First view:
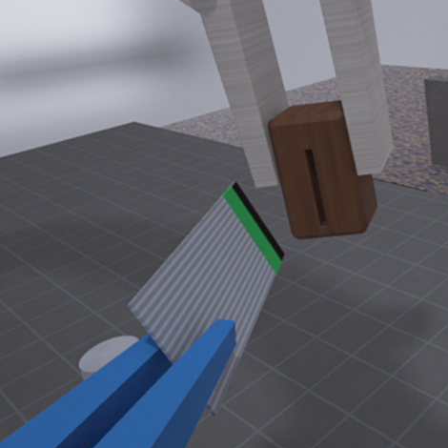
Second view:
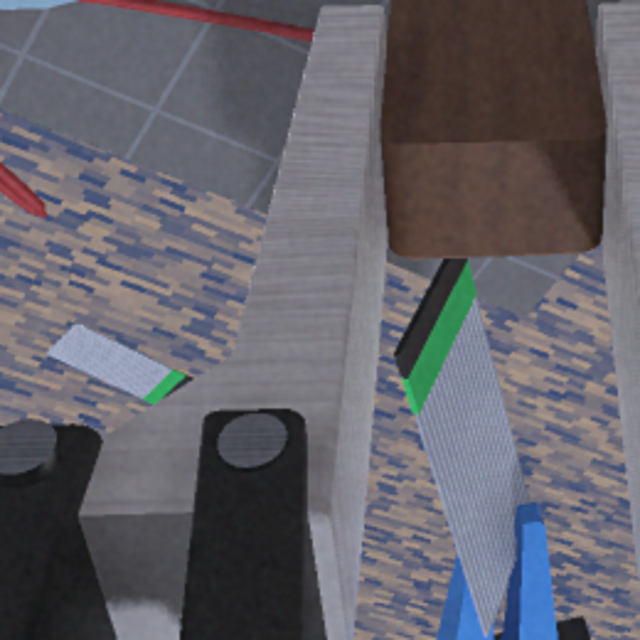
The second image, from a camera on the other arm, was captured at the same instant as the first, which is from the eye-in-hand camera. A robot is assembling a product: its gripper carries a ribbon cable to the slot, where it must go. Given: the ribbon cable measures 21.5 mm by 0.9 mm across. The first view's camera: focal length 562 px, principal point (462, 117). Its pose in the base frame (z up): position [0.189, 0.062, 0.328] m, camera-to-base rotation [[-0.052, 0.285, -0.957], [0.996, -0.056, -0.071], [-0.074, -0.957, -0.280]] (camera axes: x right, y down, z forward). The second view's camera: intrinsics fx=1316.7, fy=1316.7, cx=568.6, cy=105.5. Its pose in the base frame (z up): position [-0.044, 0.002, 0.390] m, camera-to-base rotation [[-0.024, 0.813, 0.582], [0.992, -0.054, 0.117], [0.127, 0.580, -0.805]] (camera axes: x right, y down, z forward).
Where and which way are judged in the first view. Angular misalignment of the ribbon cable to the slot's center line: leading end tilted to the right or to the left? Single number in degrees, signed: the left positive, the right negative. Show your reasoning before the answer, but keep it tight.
Leading end at (259, 219)
50 mm back along its center line: (183, 344)
If it were straight, that would be at (128, 360)
The difference has a component of 54.5 px to the right
At about 6.34 px/mm, that's 54.5 / 6.34 = 8.6 mm
Its back end leans asin(8.6 / 50) = 10° that way, so its leading end points to the left
Final answer: 10

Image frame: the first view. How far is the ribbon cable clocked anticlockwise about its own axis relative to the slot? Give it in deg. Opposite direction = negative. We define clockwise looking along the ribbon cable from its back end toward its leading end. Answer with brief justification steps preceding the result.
Across its leading end, its midline runs from (234, 181) to (283, 254)
Matched to the slot, that would run from (249, 176) to (268, 259)
So it's rolled about 20° anticlockwise
Final answer: 20

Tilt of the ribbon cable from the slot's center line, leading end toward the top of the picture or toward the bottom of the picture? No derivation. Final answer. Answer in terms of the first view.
Down

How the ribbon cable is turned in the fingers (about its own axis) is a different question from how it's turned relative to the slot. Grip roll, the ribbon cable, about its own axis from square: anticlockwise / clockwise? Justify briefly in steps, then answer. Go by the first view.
Across its leading end, its midline runs from (234, 181) to (283, 254)
Square in the fingers, that would run from (259, 176) to (259, 260)
So it's rolled about 32° anticlockwise
Final answer: Anticlockwise
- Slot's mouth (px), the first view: (316, 188)
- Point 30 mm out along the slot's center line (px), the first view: (274, 240)
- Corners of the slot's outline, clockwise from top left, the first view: (304, 150), (311, 149), (327, 226), (320, 226)
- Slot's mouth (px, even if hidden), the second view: (486, 150)
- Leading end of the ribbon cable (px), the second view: (429, 291)
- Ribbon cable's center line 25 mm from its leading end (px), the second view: (469, 432)
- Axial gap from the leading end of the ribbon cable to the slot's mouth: 20.2 mm
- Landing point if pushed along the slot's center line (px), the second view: (422, 159)
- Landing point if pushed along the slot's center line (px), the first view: (289, 187)
